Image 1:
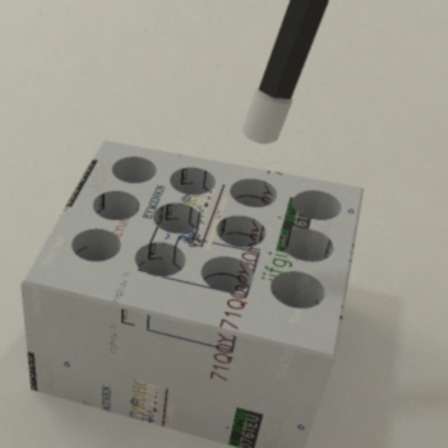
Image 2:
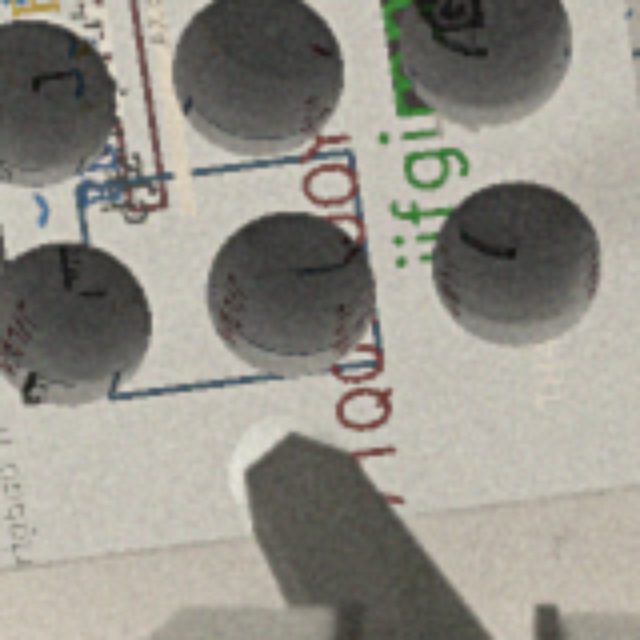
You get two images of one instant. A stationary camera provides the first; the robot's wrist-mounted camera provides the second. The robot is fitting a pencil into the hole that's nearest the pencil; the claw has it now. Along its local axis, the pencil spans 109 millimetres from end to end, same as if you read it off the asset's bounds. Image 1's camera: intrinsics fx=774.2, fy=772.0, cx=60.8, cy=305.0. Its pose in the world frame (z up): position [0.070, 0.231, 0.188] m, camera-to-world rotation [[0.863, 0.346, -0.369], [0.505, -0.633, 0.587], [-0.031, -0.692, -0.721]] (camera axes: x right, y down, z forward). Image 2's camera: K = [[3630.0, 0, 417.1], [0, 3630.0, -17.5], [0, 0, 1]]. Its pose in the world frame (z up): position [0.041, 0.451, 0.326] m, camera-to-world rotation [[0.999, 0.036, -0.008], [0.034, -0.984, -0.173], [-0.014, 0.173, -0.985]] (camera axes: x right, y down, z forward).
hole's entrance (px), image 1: [227, 273]
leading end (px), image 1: [258, 137]
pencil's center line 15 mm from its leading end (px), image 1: [282, 72]
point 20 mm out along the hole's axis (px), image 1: [237, 214]
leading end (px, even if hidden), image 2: [288, 471]
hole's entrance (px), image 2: [291, 294]
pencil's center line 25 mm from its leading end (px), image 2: [320, 523]
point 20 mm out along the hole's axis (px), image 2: [278, 363]
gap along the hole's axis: 43 mm
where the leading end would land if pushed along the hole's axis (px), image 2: [315, 304]
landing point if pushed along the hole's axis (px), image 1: [233, 278]

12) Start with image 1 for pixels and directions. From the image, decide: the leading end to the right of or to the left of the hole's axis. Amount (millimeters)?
right, 2 mm

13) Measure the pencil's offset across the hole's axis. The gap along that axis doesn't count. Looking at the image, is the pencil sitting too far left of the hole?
No

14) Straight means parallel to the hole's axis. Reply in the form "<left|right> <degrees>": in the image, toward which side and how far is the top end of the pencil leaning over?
right 9.3

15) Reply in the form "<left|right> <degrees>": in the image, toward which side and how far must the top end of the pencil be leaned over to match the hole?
left 9.3

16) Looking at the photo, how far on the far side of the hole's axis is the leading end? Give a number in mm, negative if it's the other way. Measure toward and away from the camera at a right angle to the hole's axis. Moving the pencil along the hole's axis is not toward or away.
-1

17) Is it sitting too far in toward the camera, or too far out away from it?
Too far in toward the camera

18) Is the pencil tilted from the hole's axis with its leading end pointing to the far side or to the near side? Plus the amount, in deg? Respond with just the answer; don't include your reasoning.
near side, 8.5°

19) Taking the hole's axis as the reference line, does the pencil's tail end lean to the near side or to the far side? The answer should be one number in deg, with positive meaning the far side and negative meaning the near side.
8.5
